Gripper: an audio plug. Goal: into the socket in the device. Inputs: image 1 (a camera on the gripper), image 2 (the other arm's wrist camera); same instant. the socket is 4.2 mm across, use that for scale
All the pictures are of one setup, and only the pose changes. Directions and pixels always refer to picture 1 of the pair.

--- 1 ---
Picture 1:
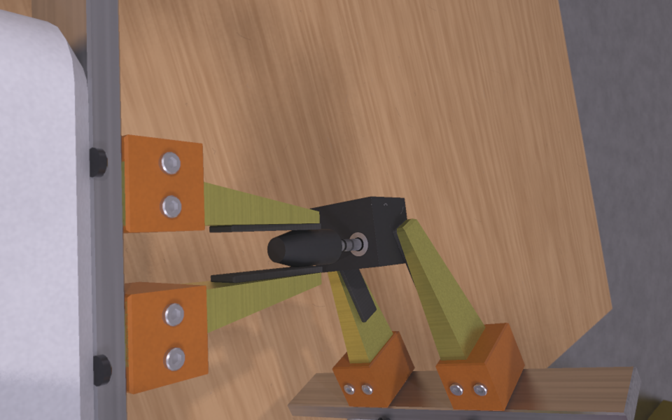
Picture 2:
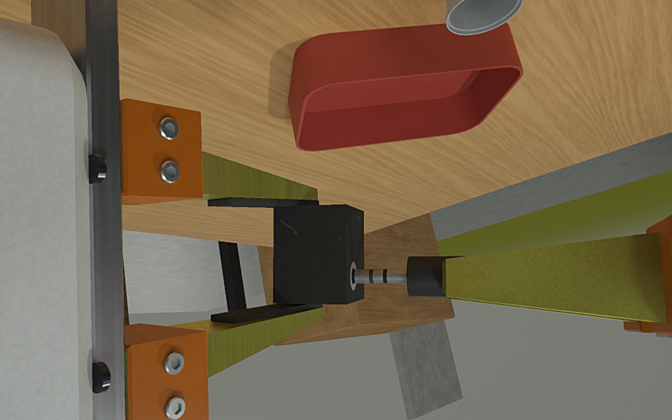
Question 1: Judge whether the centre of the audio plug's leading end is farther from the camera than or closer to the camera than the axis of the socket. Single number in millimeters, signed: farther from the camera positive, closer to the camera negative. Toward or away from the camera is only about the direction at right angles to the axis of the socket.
0
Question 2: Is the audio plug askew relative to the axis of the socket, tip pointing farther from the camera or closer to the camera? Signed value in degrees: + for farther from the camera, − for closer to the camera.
0
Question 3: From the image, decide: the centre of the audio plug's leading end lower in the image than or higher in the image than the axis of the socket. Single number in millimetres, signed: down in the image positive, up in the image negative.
0

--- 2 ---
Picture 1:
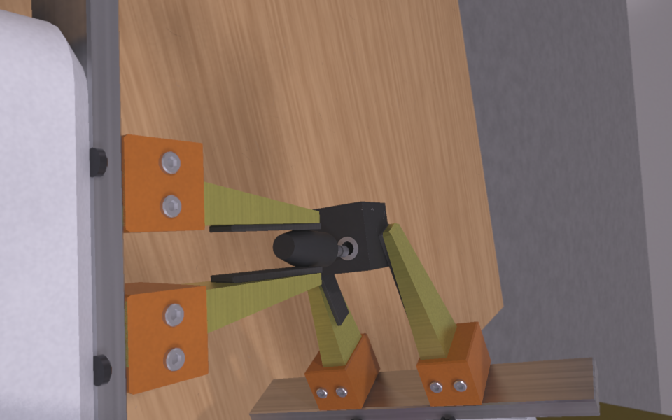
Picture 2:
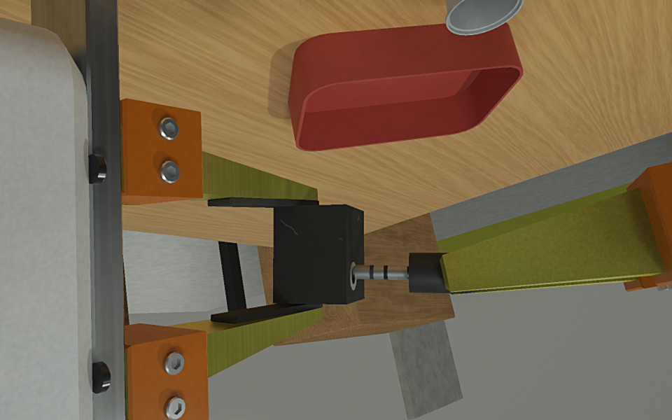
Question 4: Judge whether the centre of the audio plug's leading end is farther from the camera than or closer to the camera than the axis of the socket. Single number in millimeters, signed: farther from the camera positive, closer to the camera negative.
1
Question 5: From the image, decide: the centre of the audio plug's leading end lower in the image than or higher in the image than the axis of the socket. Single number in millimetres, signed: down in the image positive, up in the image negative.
1

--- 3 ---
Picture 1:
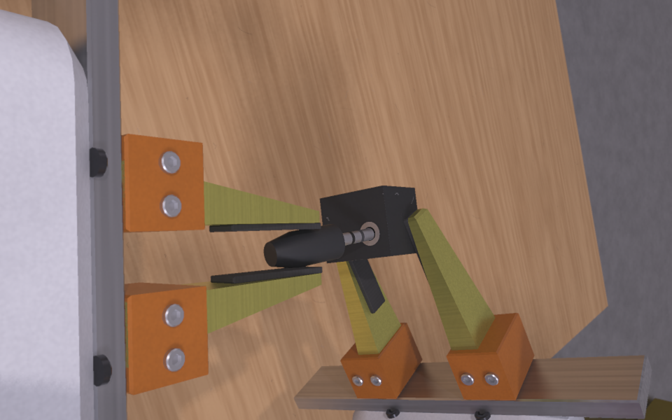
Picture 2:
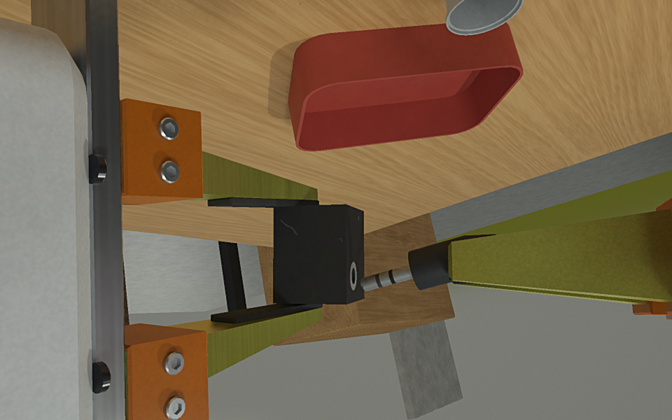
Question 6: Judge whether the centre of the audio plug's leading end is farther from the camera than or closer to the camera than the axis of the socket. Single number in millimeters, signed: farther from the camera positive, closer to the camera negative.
-2
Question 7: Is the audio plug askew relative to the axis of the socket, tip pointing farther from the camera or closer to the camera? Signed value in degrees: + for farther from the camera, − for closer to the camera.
-15

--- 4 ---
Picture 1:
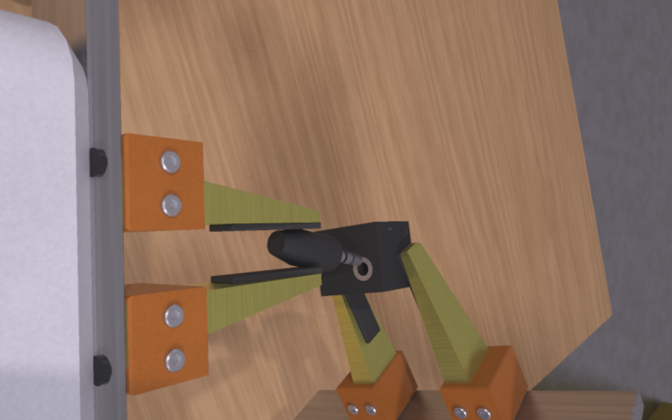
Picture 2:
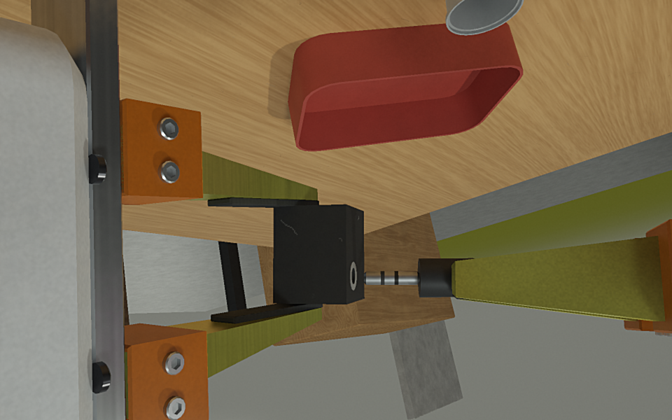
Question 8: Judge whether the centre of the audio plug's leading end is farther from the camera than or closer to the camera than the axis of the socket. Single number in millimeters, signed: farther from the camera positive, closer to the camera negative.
-1
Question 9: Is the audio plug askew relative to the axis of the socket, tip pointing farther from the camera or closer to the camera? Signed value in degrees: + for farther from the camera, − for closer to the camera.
0
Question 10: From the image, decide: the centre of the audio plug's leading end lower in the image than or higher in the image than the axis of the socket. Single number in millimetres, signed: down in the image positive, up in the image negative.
-3

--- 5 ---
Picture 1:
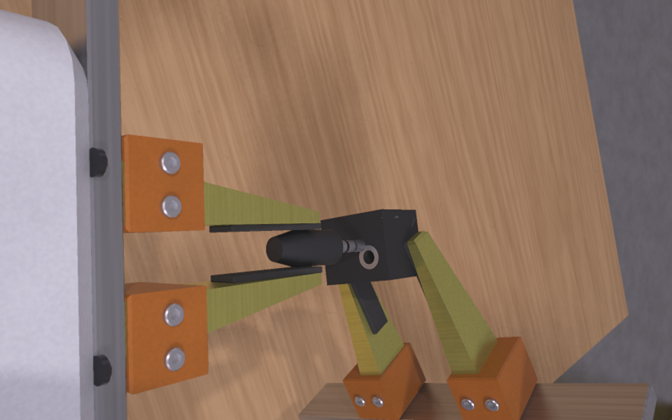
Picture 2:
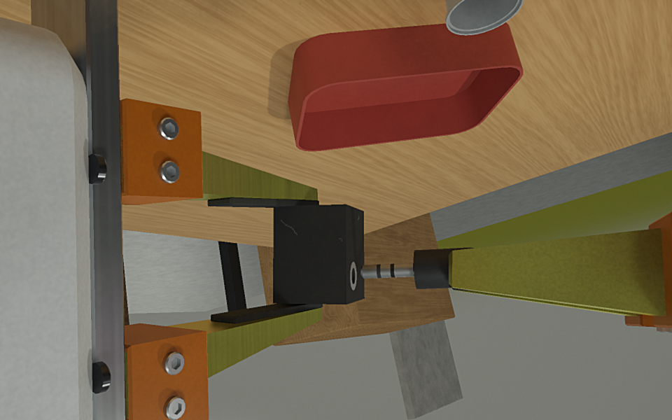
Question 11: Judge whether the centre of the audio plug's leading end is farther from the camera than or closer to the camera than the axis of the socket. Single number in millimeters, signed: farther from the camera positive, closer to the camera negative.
1
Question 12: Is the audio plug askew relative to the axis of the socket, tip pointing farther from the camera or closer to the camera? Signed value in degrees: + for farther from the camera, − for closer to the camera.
-3
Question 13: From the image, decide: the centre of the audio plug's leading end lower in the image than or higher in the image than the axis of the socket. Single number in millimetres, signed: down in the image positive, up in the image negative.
-4
